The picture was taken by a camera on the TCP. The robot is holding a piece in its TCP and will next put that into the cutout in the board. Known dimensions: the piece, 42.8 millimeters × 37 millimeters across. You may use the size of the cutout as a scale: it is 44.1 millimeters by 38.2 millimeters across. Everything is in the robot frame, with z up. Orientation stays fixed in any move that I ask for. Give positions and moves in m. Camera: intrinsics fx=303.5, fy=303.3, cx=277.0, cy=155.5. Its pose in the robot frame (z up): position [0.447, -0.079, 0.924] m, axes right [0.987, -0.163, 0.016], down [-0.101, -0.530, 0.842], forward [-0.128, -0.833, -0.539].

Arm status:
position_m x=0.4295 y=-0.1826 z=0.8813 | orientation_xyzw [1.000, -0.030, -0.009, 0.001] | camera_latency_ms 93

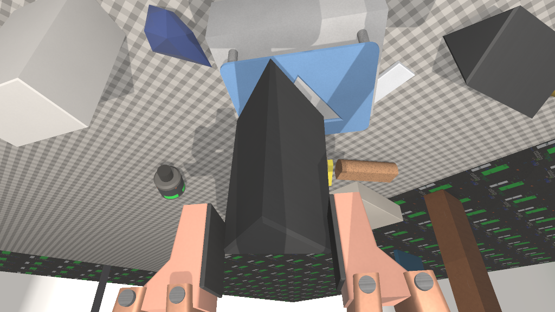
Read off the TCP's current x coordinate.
0.4295
